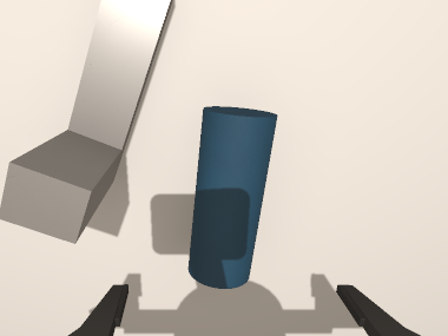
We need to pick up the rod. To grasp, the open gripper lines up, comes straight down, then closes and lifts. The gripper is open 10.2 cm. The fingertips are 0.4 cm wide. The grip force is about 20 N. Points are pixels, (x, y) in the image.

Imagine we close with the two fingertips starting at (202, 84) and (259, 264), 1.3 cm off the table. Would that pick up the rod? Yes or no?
No
